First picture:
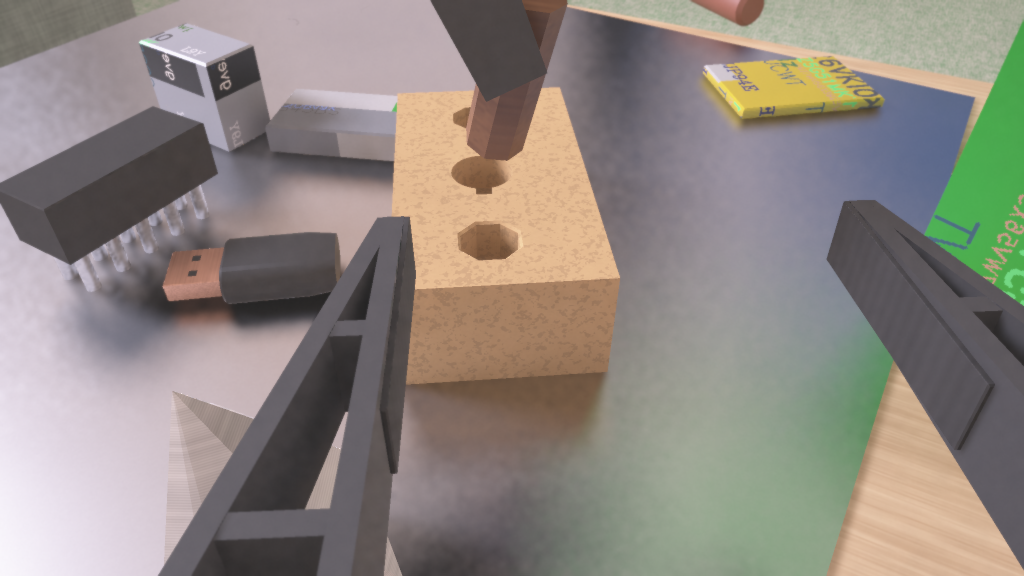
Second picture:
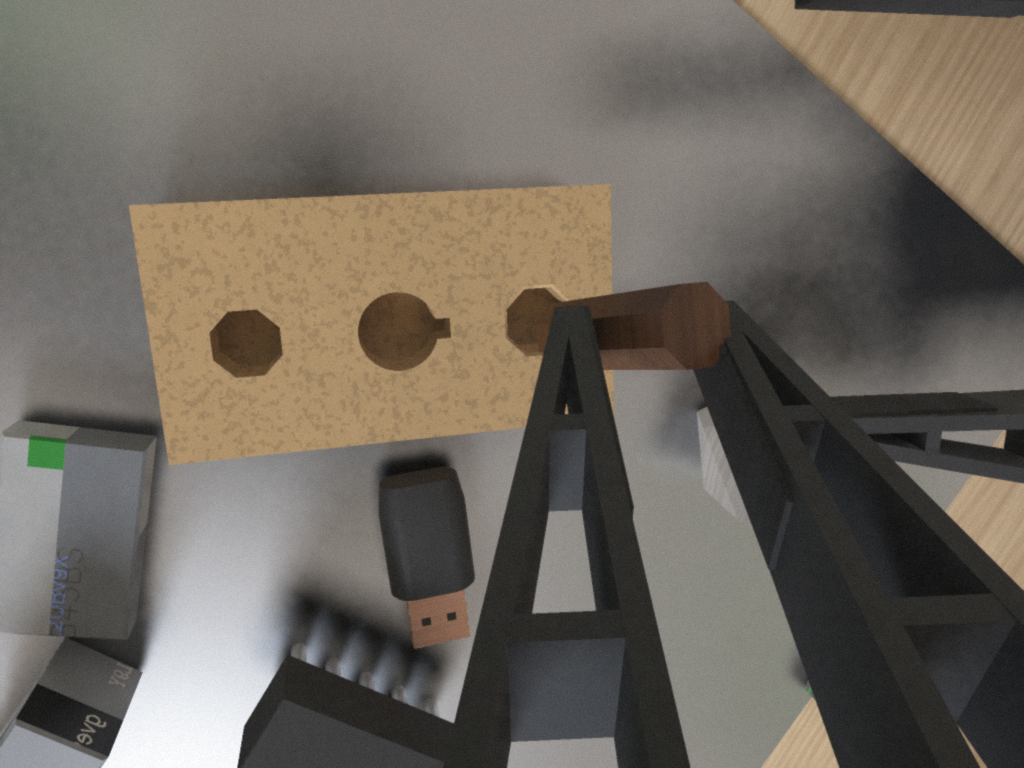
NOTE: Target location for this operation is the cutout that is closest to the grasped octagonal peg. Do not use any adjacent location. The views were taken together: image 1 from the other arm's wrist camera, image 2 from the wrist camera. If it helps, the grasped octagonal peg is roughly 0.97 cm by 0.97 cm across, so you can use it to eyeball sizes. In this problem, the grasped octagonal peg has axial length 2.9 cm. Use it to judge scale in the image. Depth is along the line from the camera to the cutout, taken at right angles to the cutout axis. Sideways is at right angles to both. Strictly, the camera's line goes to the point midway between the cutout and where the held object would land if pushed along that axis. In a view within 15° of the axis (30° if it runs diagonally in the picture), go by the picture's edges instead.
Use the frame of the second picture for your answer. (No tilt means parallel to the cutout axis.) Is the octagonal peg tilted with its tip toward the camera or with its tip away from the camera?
It's tilted 7° with its tip toward the camera.
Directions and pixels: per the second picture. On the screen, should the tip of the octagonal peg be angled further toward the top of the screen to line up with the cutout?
Yes
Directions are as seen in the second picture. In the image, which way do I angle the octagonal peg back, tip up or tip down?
Tip up
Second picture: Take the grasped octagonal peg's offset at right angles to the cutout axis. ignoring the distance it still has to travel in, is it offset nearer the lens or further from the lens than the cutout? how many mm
nearer the lens, 1.6 mm
